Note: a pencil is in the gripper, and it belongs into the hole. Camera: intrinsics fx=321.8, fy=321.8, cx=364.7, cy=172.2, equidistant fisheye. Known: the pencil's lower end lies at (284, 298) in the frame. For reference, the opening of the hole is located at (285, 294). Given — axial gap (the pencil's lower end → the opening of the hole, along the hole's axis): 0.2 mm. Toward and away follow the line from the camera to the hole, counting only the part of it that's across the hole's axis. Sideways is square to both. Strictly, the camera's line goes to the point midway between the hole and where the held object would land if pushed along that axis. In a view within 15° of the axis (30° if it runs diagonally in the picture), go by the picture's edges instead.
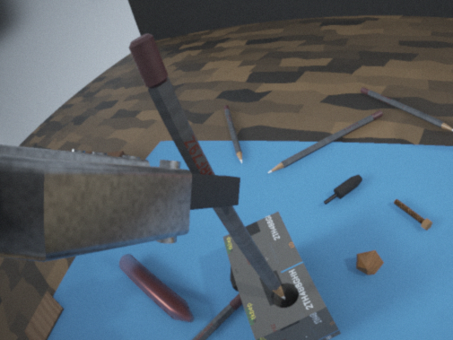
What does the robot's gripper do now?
It's lined up and straight, so push it straight in.
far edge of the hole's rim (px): (278, 285)
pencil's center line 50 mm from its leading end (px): (248, 247)
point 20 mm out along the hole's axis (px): (272, 277)
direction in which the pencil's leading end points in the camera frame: [0.11, 0.72, 0.68]
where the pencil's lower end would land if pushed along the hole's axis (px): (284, 298)
